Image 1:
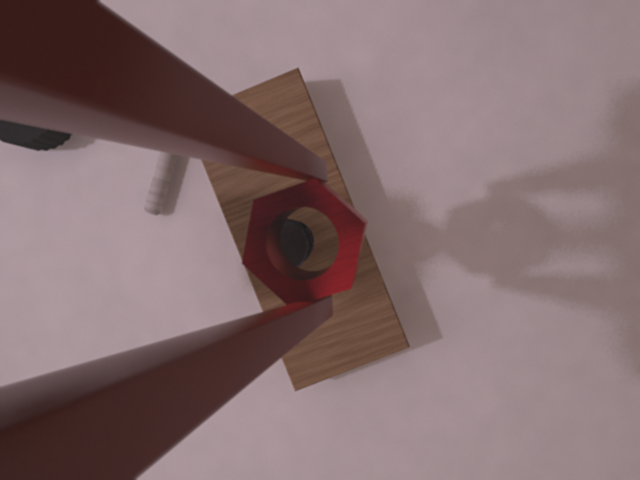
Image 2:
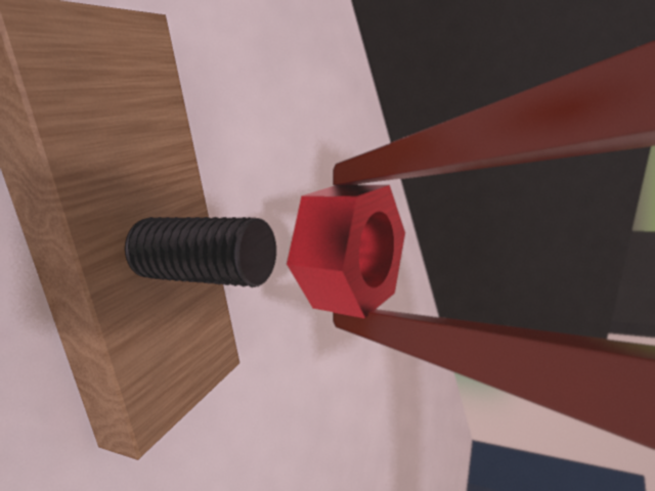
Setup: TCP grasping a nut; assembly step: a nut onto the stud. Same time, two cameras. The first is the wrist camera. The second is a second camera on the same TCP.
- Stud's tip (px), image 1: (280, 246)
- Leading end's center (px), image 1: (312, 238)
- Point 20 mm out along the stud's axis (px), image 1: (273, 248)
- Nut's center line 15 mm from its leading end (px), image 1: (303, 243)
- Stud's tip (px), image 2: (259, 252)
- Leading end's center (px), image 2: (324, 244)
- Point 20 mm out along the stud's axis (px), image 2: (323, 255)
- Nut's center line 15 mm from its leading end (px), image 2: (371, 249)
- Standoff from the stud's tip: 14.5 mm
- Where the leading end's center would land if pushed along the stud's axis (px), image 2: (281, 243)
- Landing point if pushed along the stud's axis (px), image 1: (314, 237)
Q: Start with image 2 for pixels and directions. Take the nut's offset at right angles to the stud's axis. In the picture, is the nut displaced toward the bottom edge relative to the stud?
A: No
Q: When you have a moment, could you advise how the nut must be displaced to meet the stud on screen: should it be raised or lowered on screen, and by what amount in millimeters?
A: Lowered, 2.7 mm
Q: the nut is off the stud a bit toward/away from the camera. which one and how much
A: away, 11.7 mm
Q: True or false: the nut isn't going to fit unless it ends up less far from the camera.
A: True
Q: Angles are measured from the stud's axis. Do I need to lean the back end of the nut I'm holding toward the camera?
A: No.
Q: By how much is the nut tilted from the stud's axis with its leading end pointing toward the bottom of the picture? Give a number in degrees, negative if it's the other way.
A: -3.0
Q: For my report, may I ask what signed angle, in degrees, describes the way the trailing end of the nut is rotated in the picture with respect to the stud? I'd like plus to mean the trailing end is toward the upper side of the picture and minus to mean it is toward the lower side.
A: -3.0°
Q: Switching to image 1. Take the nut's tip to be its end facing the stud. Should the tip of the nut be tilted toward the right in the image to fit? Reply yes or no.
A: no
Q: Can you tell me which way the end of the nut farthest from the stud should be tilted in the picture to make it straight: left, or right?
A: Right
